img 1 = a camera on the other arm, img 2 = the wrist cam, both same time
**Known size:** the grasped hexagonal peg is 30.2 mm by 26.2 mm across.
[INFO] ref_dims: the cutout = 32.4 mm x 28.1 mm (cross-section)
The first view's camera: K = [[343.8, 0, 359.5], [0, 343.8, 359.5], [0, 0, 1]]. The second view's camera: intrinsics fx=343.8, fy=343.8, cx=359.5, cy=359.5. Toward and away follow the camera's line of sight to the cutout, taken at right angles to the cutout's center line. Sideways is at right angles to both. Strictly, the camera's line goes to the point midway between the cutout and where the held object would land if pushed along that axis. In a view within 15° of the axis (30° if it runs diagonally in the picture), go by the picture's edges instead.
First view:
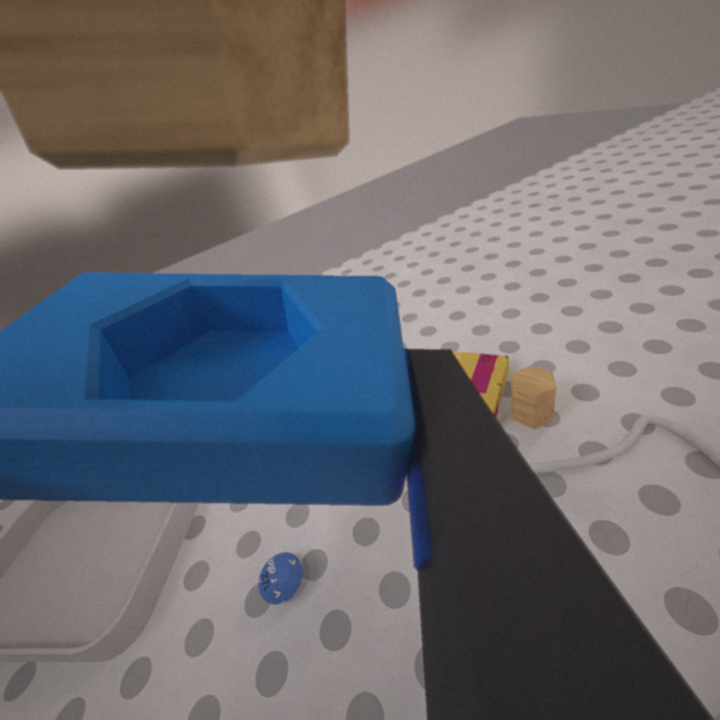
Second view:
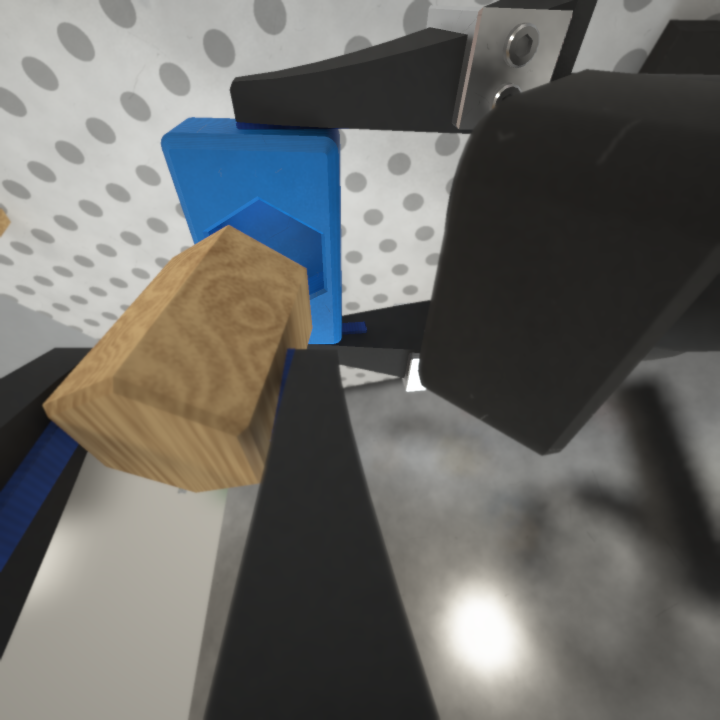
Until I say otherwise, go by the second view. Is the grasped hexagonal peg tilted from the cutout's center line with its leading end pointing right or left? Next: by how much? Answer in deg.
5° right

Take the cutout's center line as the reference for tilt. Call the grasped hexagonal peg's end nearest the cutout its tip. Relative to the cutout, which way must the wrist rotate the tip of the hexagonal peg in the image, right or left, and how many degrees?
Left, 5 degrees

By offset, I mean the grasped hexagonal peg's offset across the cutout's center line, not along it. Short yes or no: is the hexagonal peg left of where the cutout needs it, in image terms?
Yes

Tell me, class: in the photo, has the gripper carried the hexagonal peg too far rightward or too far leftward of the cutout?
It has carried it too far leftward.

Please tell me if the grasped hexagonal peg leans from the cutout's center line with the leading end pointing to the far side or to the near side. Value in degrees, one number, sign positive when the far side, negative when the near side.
-4

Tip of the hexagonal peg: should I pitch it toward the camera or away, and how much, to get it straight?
Away, 4°

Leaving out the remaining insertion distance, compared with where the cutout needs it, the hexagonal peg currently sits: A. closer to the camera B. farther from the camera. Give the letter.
A

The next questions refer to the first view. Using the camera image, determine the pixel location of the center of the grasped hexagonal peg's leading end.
(207, 158)

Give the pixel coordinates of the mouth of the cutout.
(207, 325)

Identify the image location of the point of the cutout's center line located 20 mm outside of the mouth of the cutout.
(155, 174)

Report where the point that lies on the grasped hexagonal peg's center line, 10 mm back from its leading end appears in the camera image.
(177, 29)

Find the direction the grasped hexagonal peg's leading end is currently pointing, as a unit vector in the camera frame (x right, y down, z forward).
[0.02, 0.84, 0.55]

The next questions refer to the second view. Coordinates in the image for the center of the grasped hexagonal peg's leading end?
(249, 291)

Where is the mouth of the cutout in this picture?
(269, 263)

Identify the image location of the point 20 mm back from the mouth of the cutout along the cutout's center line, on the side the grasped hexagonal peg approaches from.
(254, 310)

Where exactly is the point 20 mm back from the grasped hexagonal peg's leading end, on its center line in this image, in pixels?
(211, 362)

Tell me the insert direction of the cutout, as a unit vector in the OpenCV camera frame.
[-0.02, -0.72, 0.69]

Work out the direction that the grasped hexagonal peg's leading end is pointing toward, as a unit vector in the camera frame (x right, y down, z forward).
[0.10, -0.73, 0.67]

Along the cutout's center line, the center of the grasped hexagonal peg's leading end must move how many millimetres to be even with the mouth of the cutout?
22 mm

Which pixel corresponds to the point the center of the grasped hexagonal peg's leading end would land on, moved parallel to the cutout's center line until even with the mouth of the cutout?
(266, 242)

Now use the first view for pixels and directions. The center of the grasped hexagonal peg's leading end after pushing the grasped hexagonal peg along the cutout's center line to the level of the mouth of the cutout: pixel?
(248, 327)

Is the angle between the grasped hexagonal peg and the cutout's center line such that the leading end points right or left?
Left

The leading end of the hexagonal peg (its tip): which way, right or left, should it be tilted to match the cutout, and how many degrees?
Right, 2°

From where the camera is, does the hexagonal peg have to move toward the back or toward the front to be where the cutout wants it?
back

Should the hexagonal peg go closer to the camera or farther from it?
Farther

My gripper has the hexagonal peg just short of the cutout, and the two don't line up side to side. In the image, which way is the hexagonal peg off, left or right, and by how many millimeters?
Right, 5 mm

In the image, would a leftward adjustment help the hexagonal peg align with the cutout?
Yes
